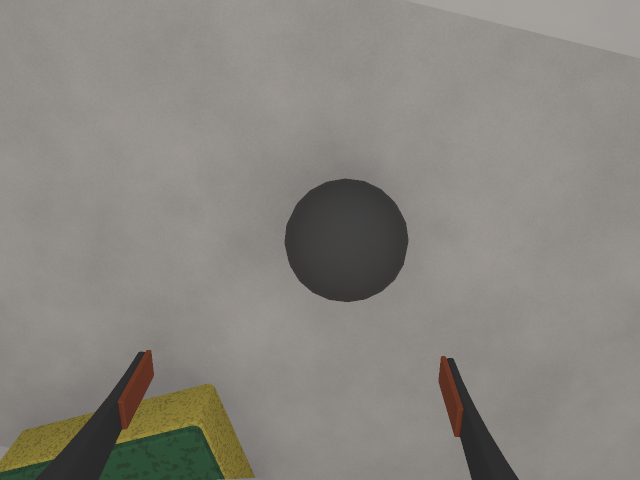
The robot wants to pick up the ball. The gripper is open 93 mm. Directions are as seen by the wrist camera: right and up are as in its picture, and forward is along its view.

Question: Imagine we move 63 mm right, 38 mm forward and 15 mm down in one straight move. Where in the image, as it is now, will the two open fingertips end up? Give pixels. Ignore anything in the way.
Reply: [341, 380] and [578, 385]

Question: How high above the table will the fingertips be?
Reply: 59 mm

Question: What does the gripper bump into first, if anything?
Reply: Nothing

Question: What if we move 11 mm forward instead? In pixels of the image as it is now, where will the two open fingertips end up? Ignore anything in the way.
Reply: [162, 355] and [432, 361]

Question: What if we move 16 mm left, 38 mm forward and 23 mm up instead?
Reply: [141, 283] and [378, 288]
